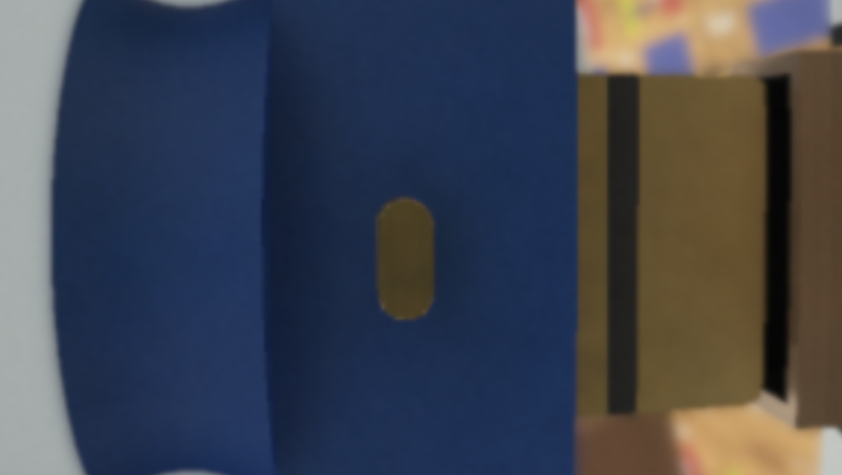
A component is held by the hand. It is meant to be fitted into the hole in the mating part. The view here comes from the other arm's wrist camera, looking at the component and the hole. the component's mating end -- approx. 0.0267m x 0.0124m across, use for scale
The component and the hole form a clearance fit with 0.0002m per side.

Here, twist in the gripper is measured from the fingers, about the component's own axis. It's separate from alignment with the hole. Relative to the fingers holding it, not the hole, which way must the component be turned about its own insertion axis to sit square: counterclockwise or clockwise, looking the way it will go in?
Clockwise
